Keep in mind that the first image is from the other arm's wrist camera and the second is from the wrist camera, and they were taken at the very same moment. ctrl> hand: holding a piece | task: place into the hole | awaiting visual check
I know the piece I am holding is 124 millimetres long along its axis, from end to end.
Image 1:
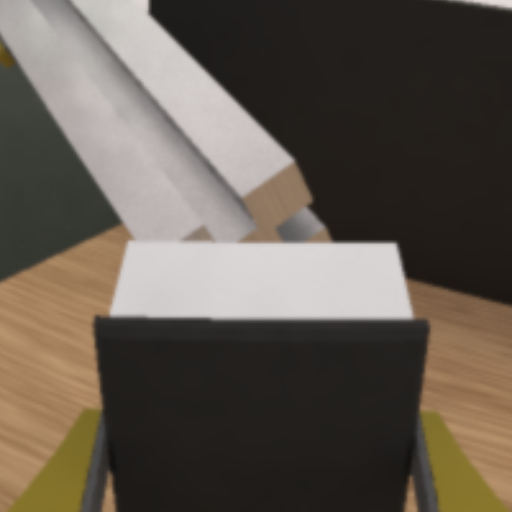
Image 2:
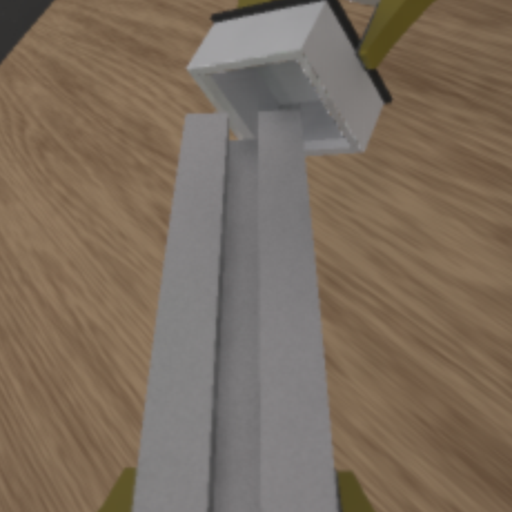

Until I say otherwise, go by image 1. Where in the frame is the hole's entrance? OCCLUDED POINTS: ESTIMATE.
x=261, y=349
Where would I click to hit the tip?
x=252, y=261
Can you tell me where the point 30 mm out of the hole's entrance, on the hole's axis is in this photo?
x=262, y=253
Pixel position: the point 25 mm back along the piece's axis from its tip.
x=192, y=188
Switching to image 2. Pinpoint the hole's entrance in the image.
x=274, y=110
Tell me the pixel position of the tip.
x=245, y=160
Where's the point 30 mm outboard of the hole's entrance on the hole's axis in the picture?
x=234, y=189
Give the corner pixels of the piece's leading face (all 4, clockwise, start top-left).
x=185, y=114, x=300, y=110, x=301, y=204, x=194, y=208
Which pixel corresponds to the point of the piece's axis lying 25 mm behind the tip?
x=244, y=212
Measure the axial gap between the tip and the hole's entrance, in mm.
22.3
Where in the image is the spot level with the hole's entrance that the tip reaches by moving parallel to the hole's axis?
x=274, y=103
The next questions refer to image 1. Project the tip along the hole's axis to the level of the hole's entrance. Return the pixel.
x=250, y=334
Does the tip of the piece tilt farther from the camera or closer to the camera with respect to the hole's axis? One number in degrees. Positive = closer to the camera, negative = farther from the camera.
-9
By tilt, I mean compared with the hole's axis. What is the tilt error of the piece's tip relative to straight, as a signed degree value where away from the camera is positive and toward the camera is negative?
+9°
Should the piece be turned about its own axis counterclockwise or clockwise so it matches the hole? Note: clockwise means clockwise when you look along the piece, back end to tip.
Counterclockwise
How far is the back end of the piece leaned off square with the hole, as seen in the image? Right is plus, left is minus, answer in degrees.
-29°
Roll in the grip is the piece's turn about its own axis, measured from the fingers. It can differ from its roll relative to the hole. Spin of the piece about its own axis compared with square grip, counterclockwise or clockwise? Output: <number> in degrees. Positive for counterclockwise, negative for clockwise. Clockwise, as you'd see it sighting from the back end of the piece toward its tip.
4
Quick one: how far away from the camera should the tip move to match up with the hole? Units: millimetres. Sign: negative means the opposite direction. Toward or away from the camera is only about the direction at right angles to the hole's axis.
2.8
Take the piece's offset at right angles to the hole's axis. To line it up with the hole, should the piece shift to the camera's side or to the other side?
the other side
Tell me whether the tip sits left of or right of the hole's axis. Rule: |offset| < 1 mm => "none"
Left
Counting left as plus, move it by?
-1.7 mm
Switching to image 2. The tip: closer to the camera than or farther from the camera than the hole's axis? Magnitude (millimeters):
3.2 mm closer
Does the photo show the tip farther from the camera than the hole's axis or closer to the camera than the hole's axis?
Closer
